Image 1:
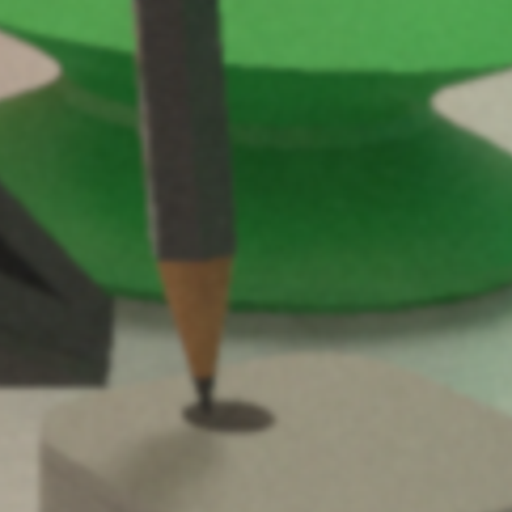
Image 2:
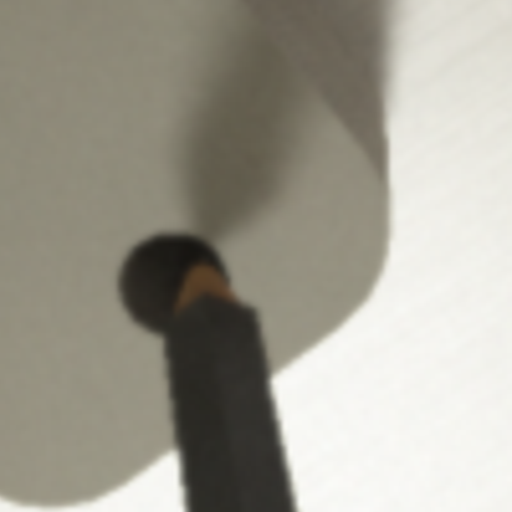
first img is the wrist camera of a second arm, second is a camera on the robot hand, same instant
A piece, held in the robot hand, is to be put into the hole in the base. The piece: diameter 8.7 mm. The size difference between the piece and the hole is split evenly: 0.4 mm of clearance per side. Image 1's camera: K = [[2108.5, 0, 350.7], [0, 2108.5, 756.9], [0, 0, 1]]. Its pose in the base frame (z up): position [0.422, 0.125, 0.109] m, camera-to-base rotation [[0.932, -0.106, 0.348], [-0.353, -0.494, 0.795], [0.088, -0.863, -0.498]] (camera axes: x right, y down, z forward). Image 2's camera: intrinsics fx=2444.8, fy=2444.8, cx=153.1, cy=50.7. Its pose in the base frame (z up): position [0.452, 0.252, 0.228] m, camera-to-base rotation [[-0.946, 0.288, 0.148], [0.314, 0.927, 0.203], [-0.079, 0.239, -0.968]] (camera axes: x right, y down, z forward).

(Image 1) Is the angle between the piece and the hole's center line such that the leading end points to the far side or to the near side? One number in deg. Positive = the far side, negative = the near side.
-5.3
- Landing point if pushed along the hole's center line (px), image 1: (205, 424)
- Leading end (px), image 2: (199, 260)
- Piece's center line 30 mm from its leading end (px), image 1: (182, 94)

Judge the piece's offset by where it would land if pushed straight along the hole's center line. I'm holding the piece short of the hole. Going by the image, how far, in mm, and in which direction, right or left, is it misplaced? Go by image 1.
2.2 mm, left

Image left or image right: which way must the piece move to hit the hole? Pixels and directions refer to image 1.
Image right
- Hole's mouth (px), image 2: (174, 285)
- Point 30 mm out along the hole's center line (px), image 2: (144, 422)
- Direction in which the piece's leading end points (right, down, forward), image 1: [0.04, 0.91, 0.42]
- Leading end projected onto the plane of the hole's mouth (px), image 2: (200, 255)

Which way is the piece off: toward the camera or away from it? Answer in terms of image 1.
Toward the camera, 2.7 mm.
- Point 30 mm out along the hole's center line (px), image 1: (248, 109)
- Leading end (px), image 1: (206, 412)
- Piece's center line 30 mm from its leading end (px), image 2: (227, 429)
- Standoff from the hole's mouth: 1.2 mm
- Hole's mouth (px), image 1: (229, 416)

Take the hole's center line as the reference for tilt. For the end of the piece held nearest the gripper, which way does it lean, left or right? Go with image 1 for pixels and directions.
left
